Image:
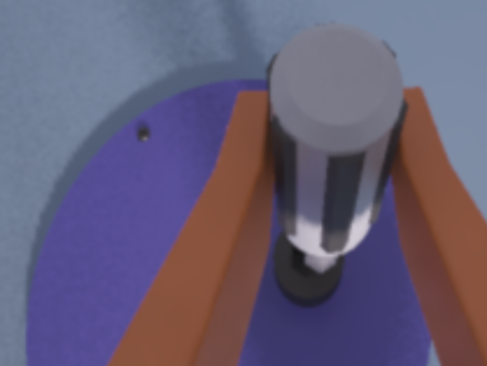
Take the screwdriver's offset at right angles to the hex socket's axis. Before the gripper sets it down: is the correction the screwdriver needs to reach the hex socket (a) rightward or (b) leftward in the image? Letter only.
b

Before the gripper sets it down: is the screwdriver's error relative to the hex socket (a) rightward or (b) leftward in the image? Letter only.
a

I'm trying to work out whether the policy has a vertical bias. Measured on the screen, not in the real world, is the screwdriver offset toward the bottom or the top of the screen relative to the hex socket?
Bottom

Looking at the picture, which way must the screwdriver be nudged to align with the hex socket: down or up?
Up

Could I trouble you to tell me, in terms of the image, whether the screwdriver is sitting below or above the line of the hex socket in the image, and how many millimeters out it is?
Below, 2.1 mm
